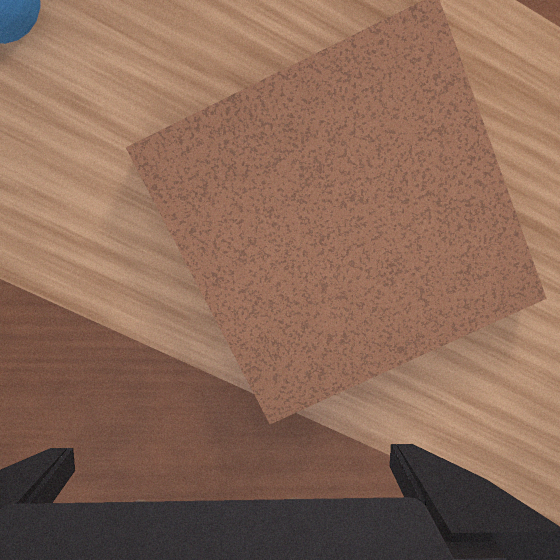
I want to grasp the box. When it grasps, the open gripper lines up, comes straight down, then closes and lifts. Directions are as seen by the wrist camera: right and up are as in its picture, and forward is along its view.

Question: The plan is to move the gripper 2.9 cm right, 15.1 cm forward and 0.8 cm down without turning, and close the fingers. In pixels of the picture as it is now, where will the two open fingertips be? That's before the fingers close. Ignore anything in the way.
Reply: (220, 378) and (374, 377)

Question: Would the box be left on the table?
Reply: Yes.

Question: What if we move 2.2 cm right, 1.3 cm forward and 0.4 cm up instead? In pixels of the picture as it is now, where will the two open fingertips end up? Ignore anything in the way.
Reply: (152, 432) and (439, 428)

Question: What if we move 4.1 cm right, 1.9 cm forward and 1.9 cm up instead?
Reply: (206, 388) and (482, 386)

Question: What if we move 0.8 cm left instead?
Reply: (52, 458) and (367, 454)

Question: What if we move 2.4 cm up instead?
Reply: (74, 388) and (389, 386)
